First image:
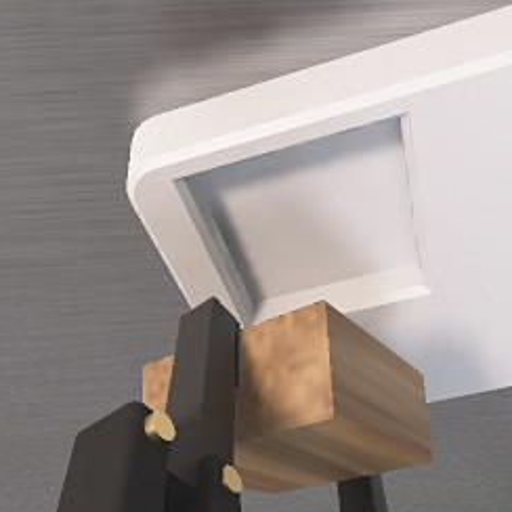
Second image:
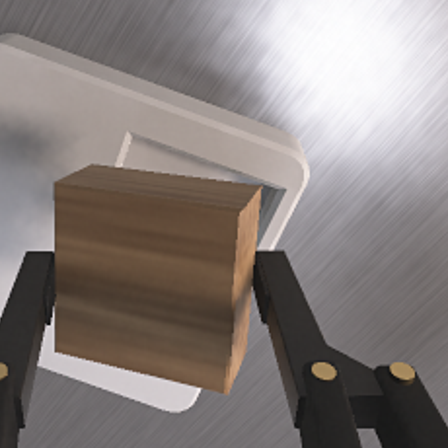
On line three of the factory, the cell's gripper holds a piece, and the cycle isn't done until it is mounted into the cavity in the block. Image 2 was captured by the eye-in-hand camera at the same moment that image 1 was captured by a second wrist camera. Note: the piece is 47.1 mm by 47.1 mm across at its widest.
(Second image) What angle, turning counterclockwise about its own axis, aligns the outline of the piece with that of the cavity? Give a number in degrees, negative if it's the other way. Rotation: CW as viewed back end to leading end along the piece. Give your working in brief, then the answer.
Across its leading end, its midline runs from (94, 243) to (251, 270)
Matched to the cavity, that would run from (98, 219) to (244, 295)
So it's rolled about 19° counterclockwise
=> -19
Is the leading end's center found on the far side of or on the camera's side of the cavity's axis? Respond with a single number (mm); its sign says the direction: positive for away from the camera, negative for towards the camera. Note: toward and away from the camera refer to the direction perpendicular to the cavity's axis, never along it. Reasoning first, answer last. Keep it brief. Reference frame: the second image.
The second image: leading end at (169, 256), cavity at (178, 229)
The first image: leading end at (289, 367), cavity at (315, 242)
Let g be the gap along the axis, d the offset away from the second image's camera, and s the offset to the right in the second image
s ≈ -1.5 mm
In the second image it looks 7.6 mm out along the axis: 0.48 g + 0.88 d + 0.01 s = 7.6
In the first image it looks 26.7 mm out along the axis: 0.65 g - 0.28 d - 0.71 s = 26.7
Solving: g = 35.0 mm, d = -10.4 mm
=> -10.4
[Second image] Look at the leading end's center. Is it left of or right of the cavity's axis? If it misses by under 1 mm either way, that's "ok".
Left
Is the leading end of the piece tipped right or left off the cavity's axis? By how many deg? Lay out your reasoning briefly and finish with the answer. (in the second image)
Leading end at (169, 256)
20 mm back along its center line: (143, 283)
If it were straight, that would be at (162, 297)
The difference has a component of 21.0 px left
At about 4.06 px/mm, that's 21.0 / 4.06 = 5.2 mm
Its back end leans asin(5.2 / 20) = 15° that way, so its leading end points right
=> Right, 15 degrees
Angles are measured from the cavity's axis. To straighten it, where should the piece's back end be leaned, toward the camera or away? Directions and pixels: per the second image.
It should be leaned away from the camera.
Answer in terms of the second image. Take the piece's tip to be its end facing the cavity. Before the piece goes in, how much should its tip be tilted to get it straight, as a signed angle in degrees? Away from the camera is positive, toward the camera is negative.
-8°
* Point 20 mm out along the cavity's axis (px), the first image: (321, 299)
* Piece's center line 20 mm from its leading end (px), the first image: (294, 450)
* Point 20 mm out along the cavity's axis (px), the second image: (173, 260)
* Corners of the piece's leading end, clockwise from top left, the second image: (95, 166), (258, 187), (244, 347), (93, 314)
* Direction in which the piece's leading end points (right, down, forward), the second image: [0.36, -0.25, 0.90]
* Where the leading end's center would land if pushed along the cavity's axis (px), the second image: (177, 201)
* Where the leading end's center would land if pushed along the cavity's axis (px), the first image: (282, 262)
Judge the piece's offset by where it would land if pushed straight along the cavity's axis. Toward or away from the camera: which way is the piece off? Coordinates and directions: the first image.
Away from the camera
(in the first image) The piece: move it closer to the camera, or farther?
Closer
